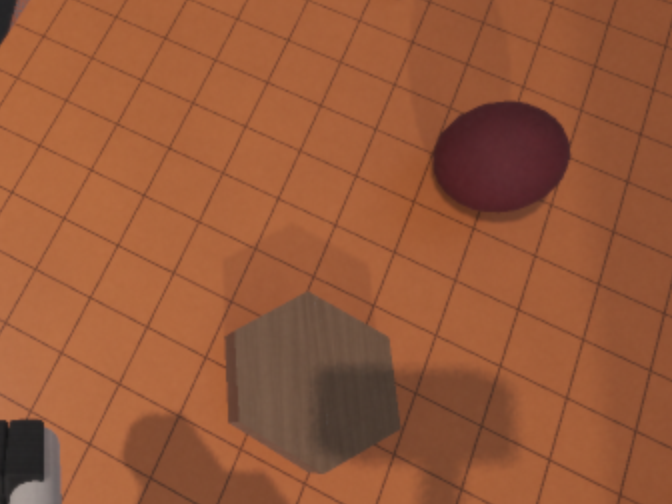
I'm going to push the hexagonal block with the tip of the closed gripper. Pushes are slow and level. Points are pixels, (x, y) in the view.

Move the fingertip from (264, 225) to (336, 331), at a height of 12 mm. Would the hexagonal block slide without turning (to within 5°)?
No.
